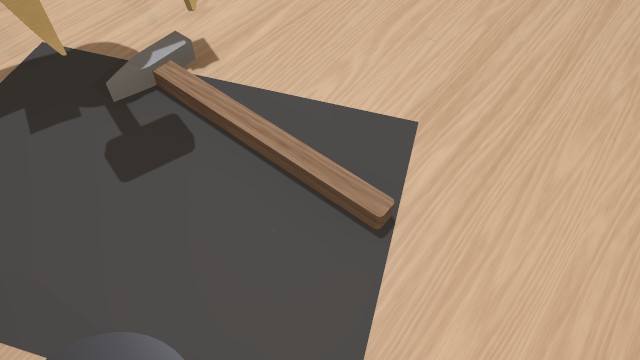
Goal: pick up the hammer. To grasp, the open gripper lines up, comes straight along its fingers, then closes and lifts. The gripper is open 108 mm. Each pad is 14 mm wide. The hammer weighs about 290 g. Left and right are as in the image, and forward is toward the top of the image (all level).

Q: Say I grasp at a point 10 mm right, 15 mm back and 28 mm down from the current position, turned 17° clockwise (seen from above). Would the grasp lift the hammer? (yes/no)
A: no
